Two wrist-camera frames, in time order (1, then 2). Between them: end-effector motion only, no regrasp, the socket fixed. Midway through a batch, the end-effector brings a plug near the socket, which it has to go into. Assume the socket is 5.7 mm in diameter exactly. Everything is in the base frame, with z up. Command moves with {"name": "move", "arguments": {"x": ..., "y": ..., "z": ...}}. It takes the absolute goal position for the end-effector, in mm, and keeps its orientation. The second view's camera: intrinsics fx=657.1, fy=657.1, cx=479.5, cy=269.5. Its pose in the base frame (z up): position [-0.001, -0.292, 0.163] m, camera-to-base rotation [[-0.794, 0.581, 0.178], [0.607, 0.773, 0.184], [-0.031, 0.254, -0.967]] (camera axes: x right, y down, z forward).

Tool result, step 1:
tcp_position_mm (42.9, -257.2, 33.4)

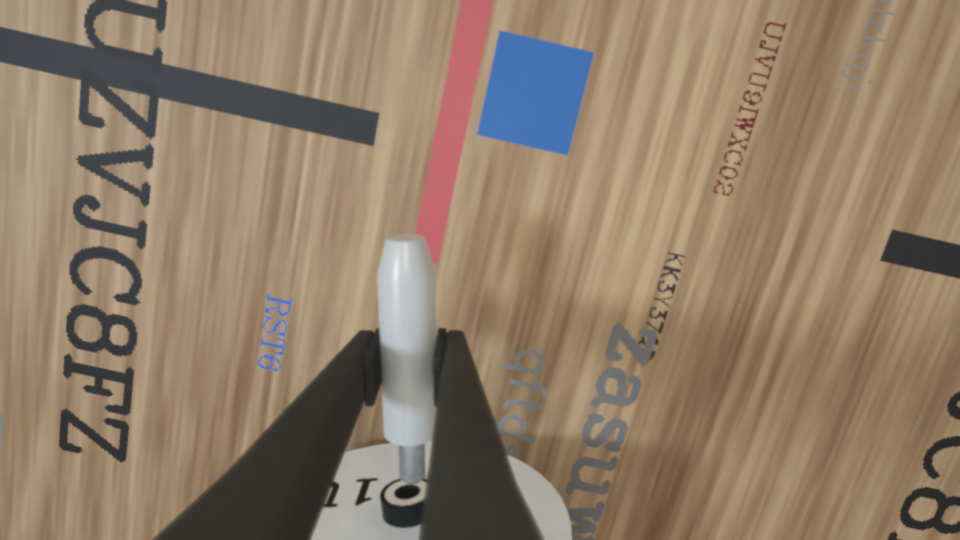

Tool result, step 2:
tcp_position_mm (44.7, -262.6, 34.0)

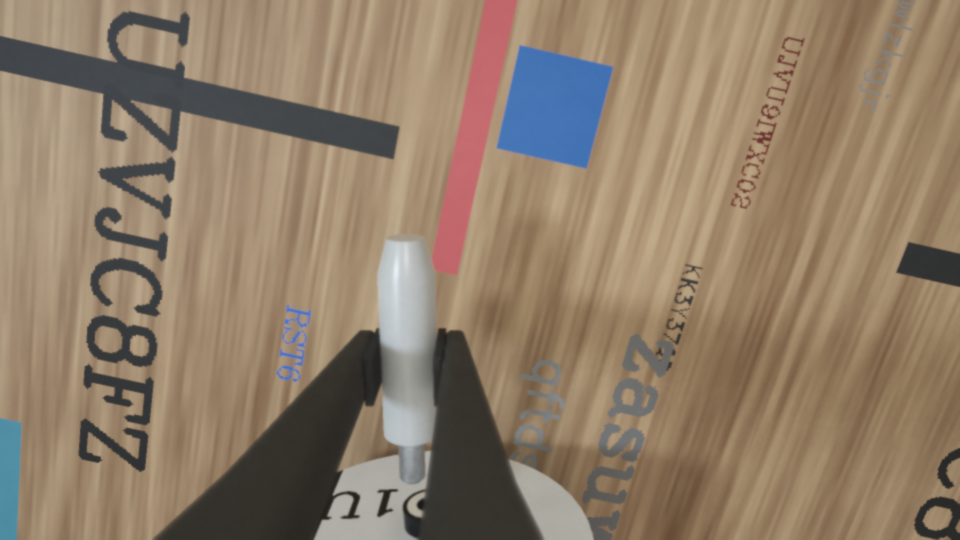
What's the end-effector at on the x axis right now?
44.7
